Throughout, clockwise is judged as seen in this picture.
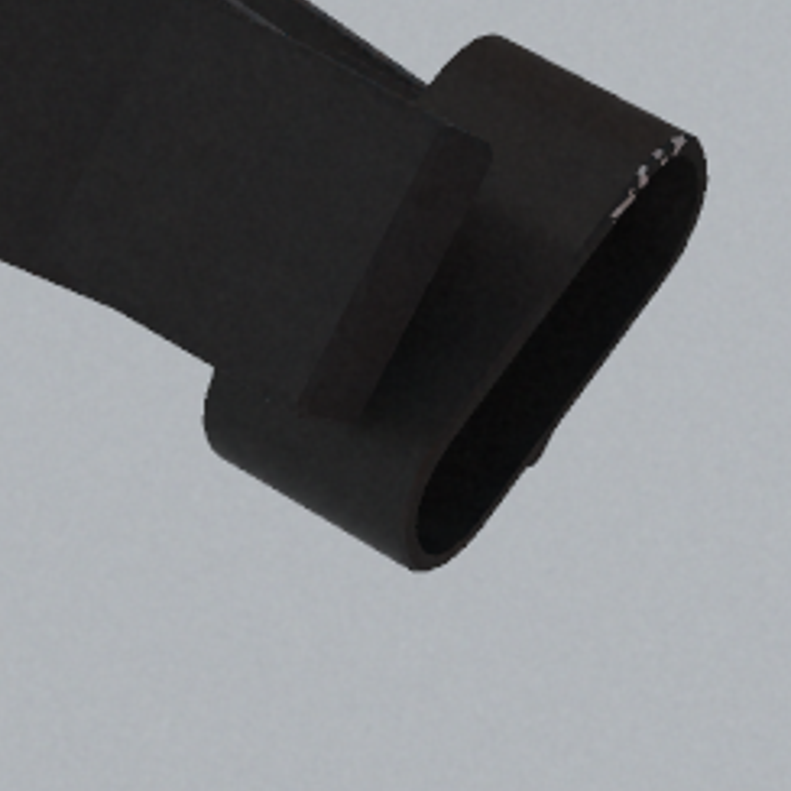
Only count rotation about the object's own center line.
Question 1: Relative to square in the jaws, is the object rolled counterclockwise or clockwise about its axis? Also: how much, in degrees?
Clockwise, 24 deg
